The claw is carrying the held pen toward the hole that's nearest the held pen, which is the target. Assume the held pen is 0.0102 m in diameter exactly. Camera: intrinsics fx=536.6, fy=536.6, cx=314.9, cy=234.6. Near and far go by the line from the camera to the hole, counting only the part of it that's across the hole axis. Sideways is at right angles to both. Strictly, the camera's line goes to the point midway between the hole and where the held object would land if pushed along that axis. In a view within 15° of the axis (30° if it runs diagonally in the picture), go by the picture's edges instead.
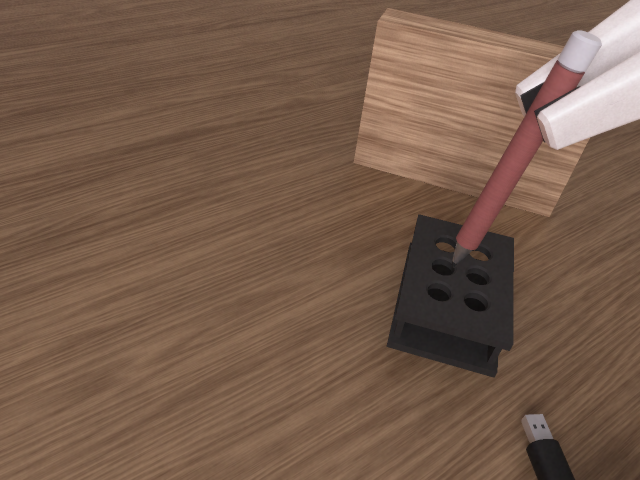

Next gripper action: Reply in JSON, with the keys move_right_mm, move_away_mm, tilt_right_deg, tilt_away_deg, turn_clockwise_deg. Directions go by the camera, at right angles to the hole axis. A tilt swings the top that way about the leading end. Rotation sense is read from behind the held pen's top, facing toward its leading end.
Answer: {"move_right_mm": -1.3, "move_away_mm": -3.4, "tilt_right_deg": -8, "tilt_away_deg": -5, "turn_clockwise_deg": 0}

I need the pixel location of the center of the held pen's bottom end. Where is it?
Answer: (451, 267)

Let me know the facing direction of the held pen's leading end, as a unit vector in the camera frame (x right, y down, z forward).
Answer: [-0.24, 0.73, 0.64]

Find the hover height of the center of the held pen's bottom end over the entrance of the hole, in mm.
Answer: 13.5

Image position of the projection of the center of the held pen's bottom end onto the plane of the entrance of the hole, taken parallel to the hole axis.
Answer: (444, 287)
